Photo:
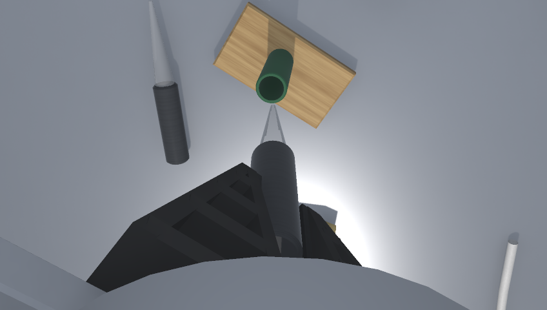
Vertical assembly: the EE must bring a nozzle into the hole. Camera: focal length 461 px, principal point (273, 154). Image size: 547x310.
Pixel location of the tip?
(273, 106)
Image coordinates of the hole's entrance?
(271, 88)
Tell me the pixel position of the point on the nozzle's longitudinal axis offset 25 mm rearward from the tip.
(273, 138)
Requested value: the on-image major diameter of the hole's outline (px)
25
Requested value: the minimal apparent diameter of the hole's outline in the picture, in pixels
24
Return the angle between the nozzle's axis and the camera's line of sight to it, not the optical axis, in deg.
21.8
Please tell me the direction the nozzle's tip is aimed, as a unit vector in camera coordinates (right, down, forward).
[0.00, -0.46, 0.89]
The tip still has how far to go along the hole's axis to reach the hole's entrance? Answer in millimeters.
15.9 mm
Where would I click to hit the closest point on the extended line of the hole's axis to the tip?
(266, 102)
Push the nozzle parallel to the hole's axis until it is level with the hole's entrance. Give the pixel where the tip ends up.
(277, 92)
